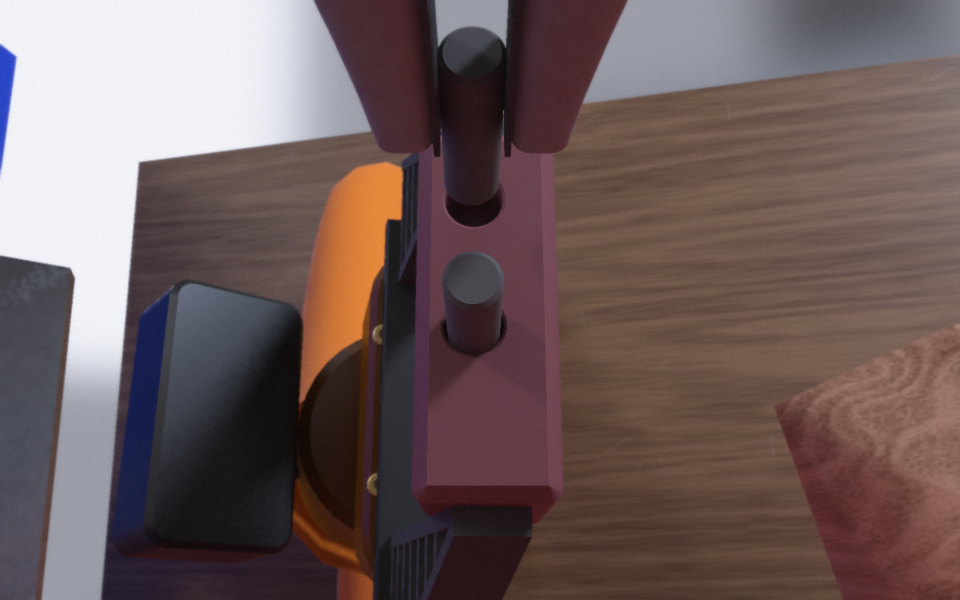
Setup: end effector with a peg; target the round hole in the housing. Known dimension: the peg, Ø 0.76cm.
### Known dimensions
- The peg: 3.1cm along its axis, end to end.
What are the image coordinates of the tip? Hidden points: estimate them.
(471, 182)

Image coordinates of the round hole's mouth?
(473, 199)

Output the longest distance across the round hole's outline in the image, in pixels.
58

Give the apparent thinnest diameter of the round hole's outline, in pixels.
53

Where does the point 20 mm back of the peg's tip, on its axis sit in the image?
(472, 105)

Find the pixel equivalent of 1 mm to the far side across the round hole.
6.2

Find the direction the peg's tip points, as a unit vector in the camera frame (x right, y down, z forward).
[-0.01, 0.34, 0.94]

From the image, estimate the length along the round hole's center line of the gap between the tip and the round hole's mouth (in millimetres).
8.4

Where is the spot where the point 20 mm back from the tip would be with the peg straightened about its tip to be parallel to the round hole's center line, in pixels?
(470, 109)

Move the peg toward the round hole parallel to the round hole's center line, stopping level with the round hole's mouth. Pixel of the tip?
(471, 207)

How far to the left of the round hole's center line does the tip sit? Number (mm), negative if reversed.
0.3

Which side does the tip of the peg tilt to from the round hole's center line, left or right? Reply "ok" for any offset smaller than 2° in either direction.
ok

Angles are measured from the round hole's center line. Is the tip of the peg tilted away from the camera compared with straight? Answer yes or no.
no

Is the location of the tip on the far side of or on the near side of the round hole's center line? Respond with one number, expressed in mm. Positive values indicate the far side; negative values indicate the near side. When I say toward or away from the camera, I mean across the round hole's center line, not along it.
-1.3

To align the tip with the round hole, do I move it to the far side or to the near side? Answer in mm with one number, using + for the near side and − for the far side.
-1.3
